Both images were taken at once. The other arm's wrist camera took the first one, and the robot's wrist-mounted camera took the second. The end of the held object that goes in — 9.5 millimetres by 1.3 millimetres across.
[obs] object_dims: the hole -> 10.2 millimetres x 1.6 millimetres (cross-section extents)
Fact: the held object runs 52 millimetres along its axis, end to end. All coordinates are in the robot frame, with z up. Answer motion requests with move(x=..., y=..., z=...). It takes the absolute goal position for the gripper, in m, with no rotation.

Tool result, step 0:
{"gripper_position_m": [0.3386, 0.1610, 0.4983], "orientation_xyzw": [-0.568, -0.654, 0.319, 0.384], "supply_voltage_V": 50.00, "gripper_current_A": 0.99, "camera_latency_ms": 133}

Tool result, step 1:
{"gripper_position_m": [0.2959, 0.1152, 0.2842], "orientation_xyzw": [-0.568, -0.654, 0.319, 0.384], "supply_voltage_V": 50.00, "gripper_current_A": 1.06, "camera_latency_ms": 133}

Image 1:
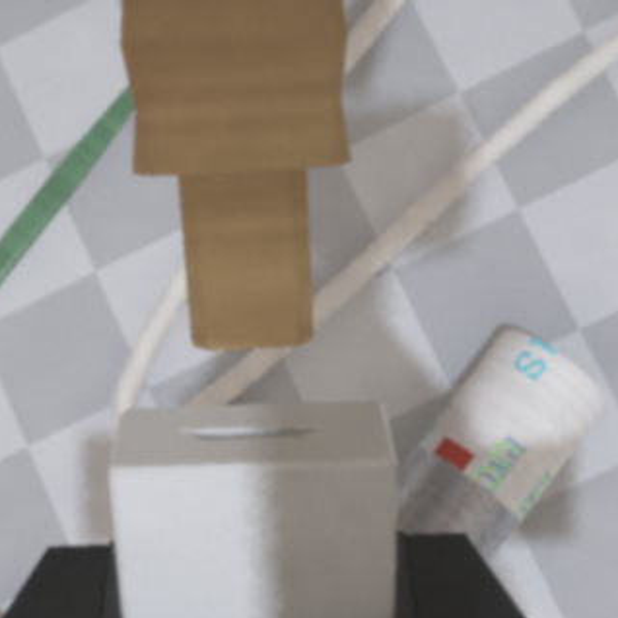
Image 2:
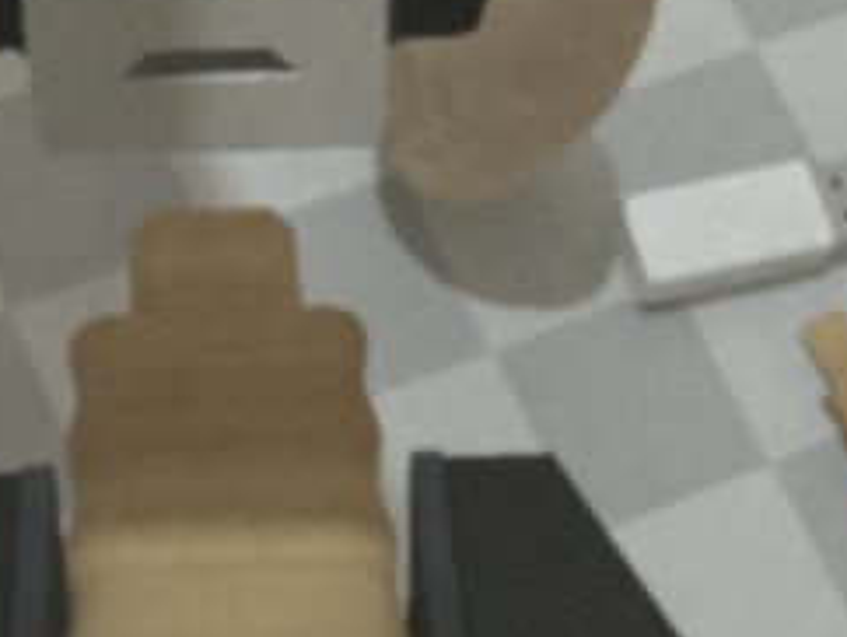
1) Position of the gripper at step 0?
[0.3386, 0.1610, 0.4983]

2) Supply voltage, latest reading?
50.00 V

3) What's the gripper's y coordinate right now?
0.1152
